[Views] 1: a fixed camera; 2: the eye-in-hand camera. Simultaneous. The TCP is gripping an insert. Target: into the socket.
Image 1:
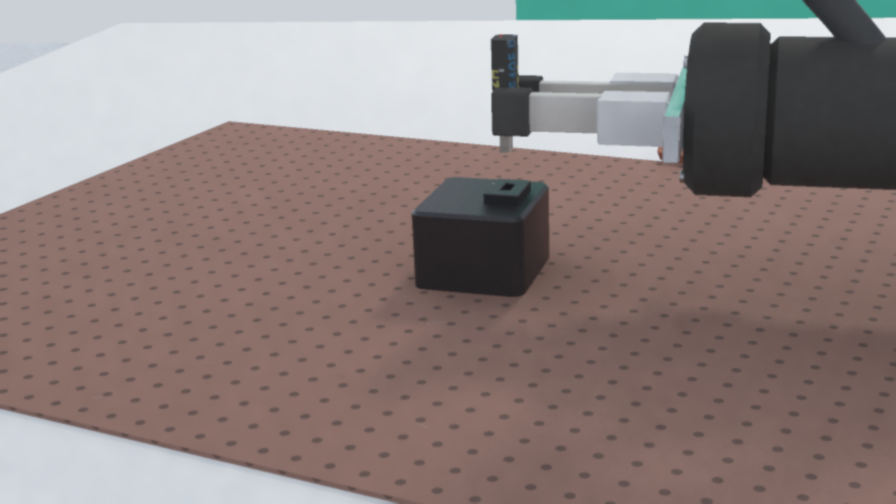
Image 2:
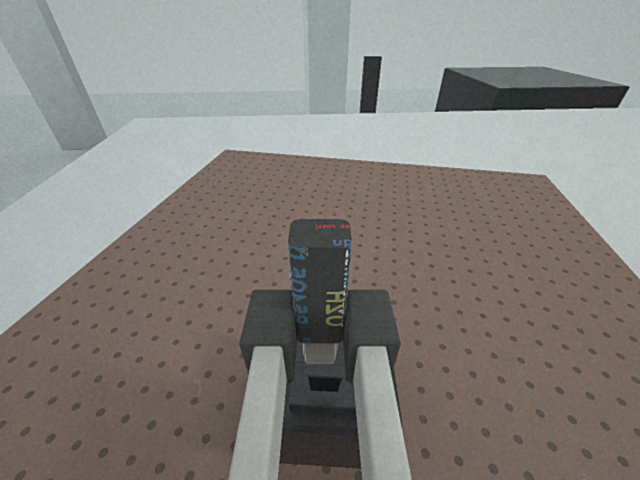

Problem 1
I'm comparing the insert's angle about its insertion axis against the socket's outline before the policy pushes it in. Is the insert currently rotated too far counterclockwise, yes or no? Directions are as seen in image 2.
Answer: Yes.
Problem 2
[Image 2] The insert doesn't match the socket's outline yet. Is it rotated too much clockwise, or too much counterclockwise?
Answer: It's rotated too much counterclockwise.
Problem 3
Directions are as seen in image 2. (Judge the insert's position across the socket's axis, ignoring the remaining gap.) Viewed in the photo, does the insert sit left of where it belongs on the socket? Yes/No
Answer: Yes
